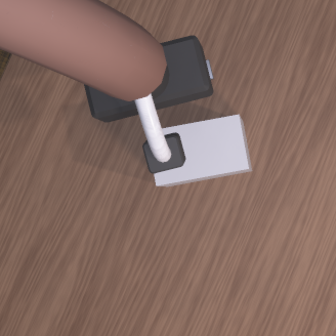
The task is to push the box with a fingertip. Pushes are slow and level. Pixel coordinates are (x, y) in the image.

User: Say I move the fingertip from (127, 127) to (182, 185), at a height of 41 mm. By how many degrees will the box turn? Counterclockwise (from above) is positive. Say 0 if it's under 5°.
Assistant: 24
